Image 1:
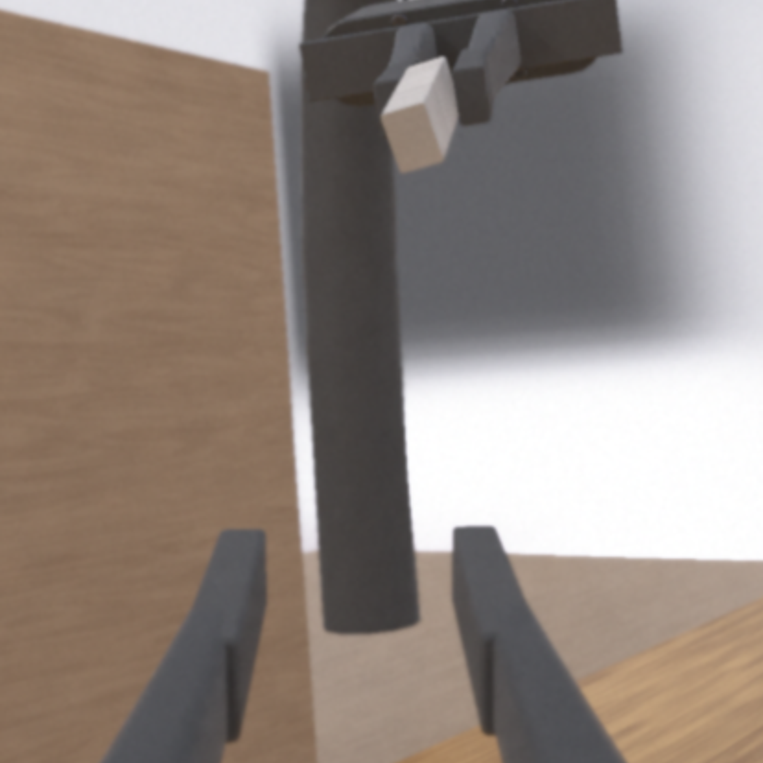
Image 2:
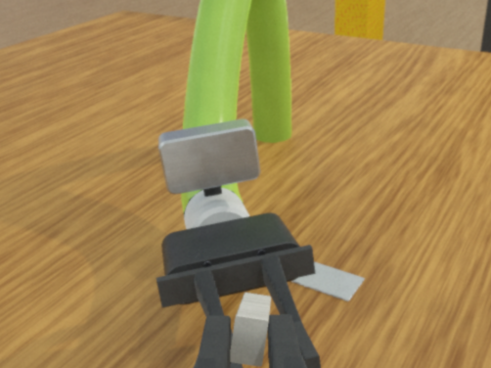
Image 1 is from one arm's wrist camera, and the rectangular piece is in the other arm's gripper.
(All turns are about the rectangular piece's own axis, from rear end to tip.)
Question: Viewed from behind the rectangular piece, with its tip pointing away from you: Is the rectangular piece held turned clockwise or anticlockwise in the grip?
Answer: Clockwise
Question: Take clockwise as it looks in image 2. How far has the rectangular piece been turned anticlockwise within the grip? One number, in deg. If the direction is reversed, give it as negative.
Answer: -9
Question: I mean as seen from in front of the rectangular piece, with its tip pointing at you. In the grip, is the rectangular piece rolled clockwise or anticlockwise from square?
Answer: Anticlockwise
